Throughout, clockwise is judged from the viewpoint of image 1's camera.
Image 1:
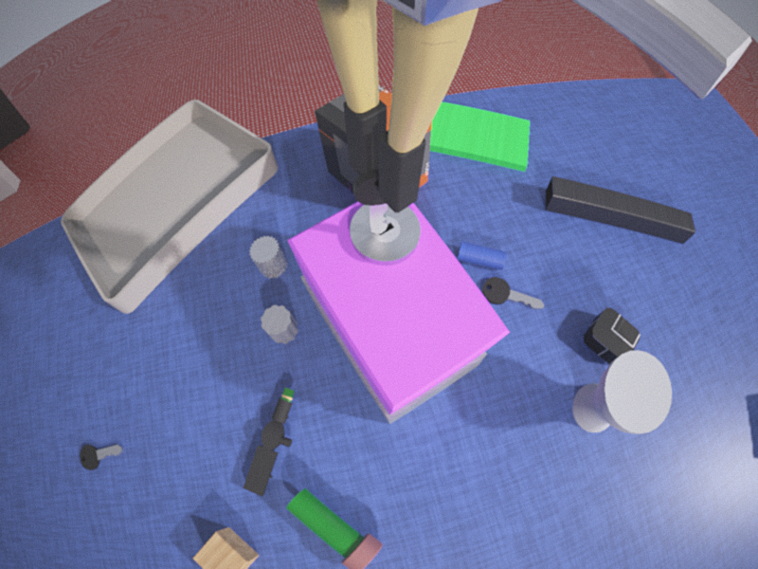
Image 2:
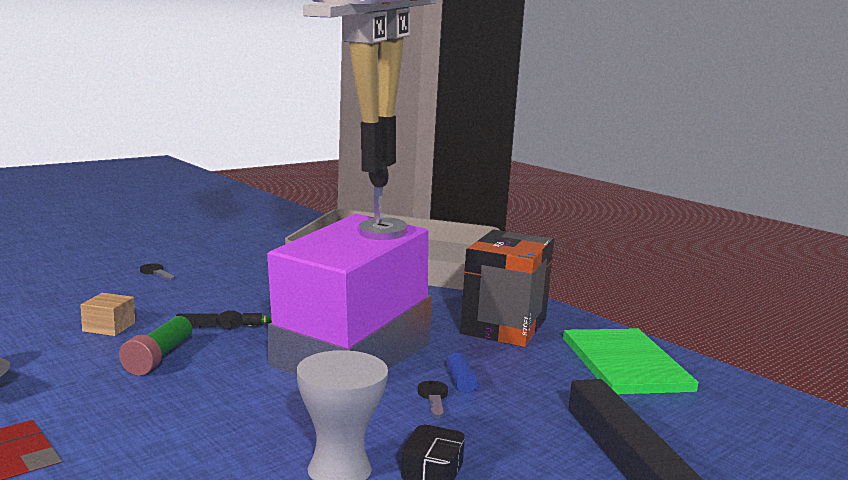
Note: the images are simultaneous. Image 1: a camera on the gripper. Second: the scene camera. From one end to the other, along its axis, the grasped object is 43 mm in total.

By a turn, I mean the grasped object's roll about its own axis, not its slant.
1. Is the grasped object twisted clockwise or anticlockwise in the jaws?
Clockwise
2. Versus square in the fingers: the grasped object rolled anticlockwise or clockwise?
Clockwise
